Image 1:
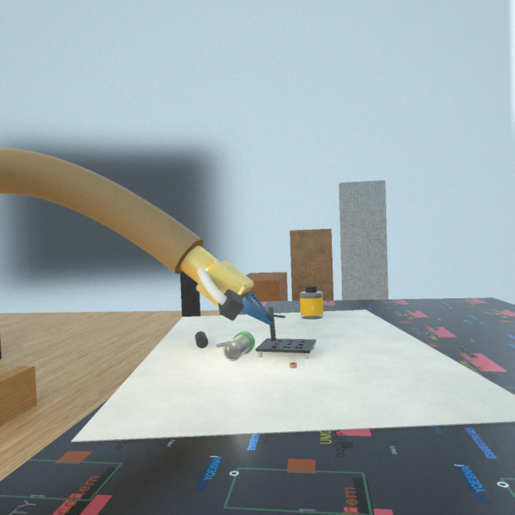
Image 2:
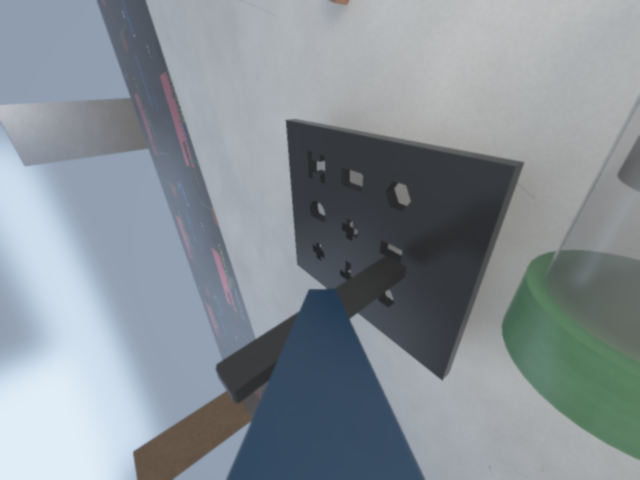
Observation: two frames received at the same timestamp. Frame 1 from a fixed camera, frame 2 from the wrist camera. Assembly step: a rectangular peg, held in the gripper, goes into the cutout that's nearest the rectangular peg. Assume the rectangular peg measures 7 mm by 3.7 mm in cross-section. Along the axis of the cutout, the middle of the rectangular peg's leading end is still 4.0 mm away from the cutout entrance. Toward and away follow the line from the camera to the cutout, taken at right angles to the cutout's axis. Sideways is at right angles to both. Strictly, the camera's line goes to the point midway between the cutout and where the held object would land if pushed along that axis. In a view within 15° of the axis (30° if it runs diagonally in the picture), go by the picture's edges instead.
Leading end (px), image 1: [273, 341]
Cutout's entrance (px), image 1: [277, 343]
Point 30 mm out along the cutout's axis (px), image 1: [276, 324]
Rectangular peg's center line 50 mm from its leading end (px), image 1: [270, 308]
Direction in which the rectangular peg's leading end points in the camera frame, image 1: [0.09, 1.00, 0.02]
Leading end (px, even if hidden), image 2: [395, 265]
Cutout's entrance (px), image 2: [390, 251]
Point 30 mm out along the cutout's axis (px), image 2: [311, 295]
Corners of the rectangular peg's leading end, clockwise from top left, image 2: [387, 257], [405, 266], [404, 274], [386, 265]
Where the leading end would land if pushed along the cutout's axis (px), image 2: [404, 260]
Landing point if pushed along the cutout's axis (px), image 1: [273, 343]
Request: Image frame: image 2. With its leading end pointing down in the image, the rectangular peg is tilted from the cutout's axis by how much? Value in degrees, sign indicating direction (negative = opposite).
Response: -2.6
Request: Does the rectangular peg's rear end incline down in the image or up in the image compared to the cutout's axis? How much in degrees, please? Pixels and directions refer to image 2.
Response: Down, 2.6°
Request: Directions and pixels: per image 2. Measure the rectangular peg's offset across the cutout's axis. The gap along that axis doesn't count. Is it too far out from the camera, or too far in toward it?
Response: Too far in toward the camera, 3.3 mm.
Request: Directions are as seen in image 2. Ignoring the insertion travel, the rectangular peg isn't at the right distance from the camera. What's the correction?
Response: Move it farther from the camera.
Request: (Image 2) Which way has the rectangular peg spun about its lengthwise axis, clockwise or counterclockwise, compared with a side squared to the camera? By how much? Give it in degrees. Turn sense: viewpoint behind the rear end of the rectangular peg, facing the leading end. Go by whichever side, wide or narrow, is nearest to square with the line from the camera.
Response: Counterclockwise, 35.0°
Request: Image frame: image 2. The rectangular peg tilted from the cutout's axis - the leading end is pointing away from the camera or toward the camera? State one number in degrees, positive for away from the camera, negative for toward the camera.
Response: 2.2
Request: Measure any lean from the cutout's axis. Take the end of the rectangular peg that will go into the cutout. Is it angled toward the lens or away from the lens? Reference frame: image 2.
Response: Away from the lens
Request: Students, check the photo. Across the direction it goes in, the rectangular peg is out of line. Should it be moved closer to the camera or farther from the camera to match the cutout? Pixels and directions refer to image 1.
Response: Closer
